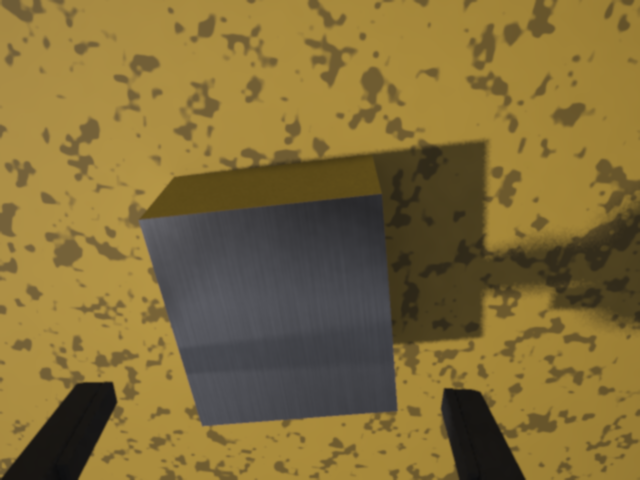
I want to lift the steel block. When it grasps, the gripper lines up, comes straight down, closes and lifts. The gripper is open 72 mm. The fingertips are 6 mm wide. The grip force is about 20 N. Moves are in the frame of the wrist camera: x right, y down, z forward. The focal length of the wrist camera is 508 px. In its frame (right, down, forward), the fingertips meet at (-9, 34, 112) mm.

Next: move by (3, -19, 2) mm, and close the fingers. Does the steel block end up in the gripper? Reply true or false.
true

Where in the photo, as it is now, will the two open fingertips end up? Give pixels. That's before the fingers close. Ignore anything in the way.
(131, 303) and (451, 308)

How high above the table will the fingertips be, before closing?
23 mm
